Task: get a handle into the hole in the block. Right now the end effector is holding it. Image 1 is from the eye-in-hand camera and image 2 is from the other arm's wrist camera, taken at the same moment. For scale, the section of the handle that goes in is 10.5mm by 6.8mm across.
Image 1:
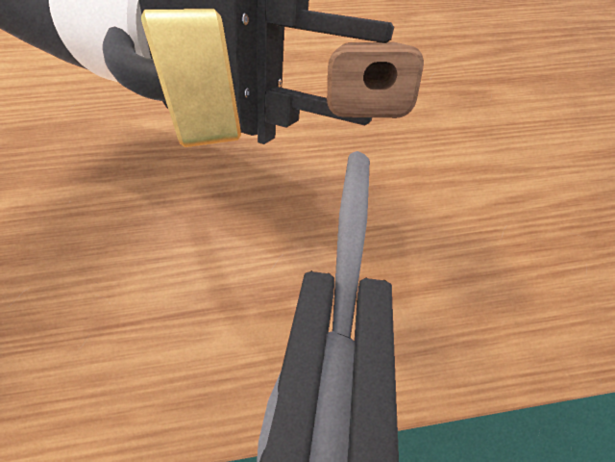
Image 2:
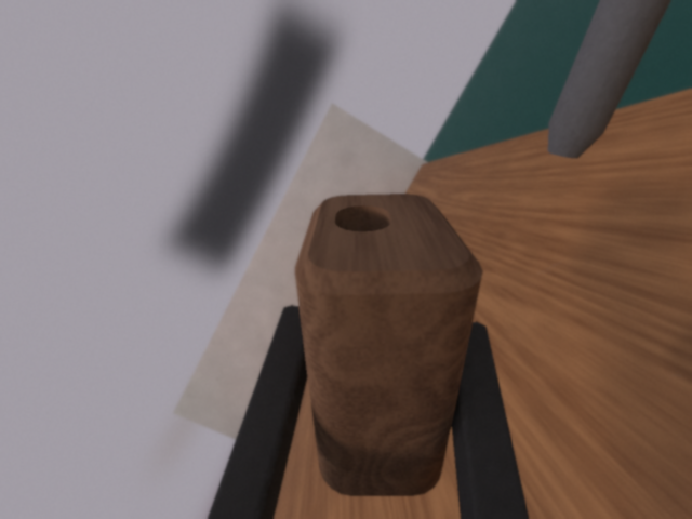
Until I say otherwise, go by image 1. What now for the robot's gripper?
Tilt the handle's rear end 2 deg right and 9 deg toward the top of the picture, pivoting on its leading end. Turn it 24 deg counterclockwise, as seen from its rear end. Shift the handle 6 mm right and 32 mm toward the top of the picture. Then slide it straight in.

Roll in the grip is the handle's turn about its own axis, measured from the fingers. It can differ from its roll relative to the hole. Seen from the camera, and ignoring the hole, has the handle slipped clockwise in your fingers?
Yes

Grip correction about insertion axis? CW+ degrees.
-24°
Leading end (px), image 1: (359, 156)
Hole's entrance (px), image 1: (380, 76)
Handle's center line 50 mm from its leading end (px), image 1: (352, 228)
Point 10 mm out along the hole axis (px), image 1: (381, 79)
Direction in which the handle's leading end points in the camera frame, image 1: [0.17, -0.69, 0.71]
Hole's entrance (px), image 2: (362, 217)
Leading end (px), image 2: (562, 154)
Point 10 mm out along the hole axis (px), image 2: (362, 165)
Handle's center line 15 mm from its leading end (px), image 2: (614, 41)
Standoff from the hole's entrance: 12 mm
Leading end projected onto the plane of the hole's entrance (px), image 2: (542, 225)
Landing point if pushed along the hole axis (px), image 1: (359, 147)

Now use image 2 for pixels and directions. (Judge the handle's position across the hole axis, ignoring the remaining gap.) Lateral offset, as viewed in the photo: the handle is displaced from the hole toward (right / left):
Right

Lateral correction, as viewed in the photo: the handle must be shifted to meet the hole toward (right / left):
Left
